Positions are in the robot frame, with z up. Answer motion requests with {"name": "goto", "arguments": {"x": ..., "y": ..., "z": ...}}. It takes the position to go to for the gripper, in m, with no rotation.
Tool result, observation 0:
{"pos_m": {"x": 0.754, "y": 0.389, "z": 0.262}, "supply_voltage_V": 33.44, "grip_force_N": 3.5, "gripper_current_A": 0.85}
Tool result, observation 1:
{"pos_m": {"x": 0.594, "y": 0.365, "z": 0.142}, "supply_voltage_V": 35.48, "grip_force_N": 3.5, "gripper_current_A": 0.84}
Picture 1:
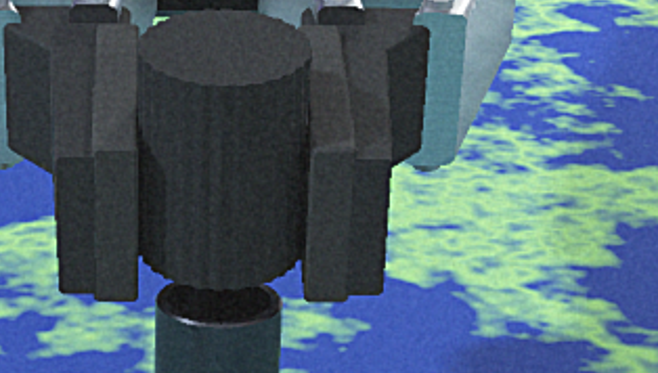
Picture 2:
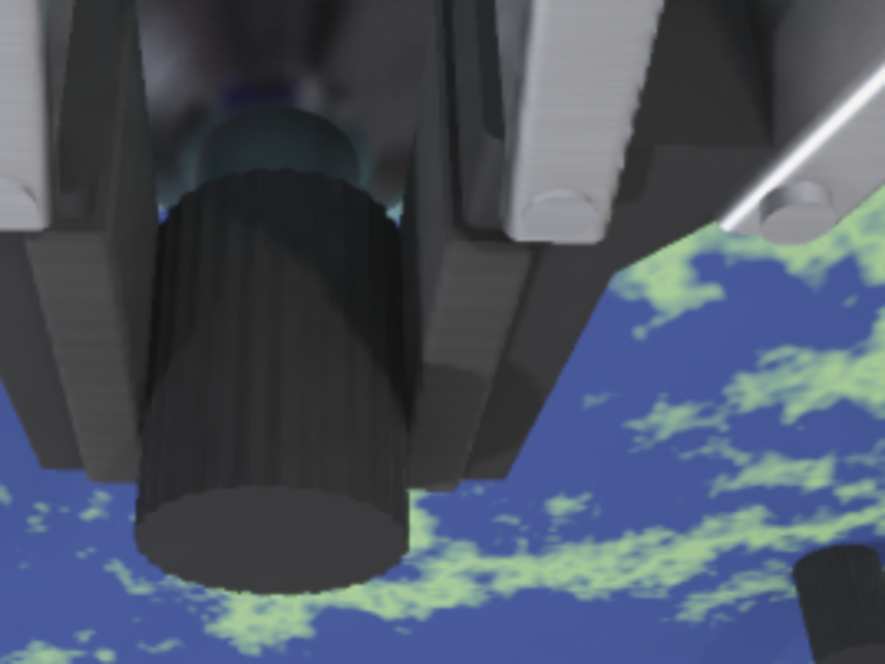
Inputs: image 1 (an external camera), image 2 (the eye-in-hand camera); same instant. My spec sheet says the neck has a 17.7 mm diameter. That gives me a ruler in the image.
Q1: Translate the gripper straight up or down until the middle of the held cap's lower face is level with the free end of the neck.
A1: {"name": "goto", "arguments": {"x": 0.594, "y": 0.365, "z": 0.137}}
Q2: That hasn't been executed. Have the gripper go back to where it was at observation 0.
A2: {"name": "goto", "arguments": {"x": 0.754, "y": 0.389, "z": 0.262}}
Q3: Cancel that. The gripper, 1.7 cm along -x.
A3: {"name": "goto", "arguments": {"x": 0.577, "y": 0.365, "z": 0.142}}
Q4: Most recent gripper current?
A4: 0.84 A
